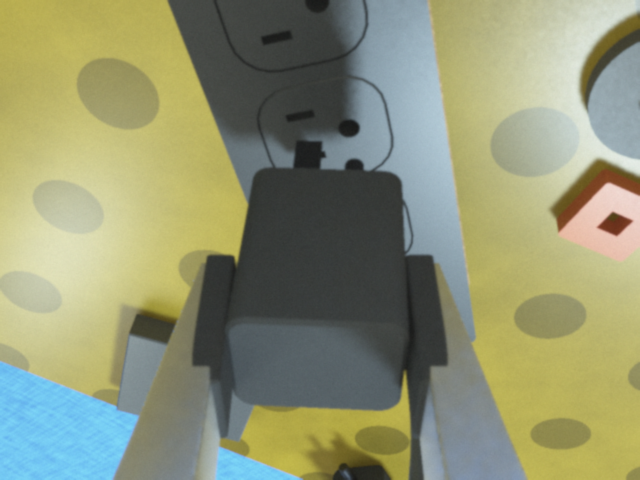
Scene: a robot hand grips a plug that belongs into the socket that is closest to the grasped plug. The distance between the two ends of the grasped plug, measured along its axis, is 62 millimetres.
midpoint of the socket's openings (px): (326, 133)
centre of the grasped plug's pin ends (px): (330, 163)
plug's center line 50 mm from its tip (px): (319, 321)
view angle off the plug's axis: 38.3 degrees
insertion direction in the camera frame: [0.00, -0.68, 0.74]
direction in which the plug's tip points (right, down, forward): [0.05, -0.70, 0.72]
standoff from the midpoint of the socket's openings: 8.1 mm
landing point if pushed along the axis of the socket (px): (330, 144)
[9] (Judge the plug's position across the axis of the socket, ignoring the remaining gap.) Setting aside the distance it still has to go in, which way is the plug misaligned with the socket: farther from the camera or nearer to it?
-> Farther
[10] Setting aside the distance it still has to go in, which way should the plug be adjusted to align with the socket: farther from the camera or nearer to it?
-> Nearer
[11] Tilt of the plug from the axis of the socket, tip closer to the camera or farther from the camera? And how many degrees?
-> closer, 1.5 degrees
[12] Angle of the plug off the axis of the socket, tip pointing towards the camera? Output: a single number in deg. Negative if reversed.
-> 1.5
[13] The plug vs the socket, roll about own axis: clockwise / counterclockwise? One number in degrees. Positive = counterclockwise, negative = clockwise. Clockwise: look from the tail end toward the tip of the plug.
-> -13.3
